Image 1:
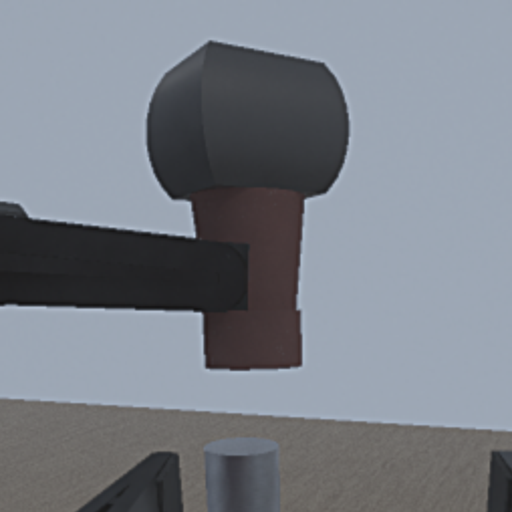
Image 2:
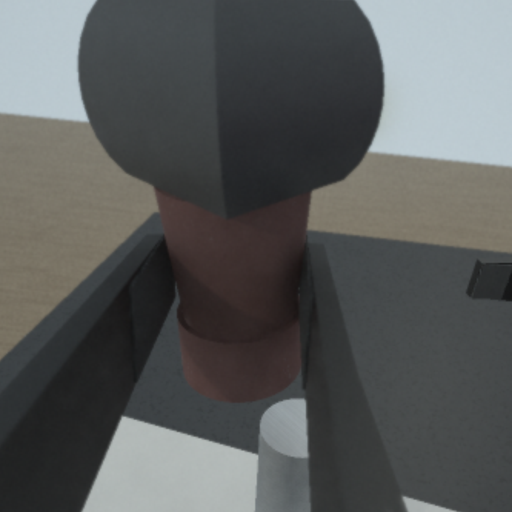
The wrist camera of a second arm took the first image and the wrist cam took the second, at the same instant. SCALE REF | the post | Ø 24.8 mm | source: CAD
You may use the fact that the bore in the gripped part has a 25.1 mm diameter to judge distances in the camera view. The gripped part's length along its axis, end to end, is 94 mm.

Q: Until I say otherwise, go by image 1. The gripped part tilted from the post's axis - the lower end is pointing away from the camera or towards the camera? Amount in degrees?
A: towards, 4.1°
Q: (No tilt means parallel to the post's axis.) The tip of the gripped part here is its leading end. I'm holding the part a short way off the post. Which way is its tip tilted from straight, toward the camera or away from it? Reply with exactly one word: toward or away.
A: toward
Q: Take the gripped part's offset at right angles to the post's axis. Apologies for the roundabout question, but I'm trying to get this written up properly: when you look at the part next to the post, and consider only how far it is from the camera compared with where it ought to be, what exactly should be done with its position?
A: Move it closer to the camera
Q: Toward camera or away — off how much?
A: 17.6 mm away from the camera.
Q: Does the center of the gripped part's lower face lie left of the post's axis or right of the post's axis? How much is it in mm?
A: right, 5.1 mm
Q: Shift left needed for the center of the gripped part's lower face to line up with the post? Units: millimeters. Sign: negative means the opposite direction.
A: +5.1
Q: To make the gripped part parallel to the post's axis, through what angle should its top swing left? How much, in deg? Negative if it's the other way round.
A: -0.2
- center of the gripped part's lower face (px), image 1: (253, 366)
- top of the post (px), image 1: (241, 446)
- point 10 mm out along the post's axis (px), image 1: (240, 416)
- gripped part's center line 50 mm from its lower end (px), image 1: (248, 214)
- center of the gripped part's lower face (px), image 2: (243, 362)
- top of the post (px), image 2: (300, 426)
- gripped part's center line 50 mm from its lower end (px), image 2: (235, 198)
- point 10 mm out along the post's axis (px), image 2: (302, 401)
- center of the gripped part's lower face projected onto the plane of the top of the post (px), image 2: (240, 424)
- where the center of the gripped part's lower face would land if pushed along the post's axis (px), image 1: (256, 433)
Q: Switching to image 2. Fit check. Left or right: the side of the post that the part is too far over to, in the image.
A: Left
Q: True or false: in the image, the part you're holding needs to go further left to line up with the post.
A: False
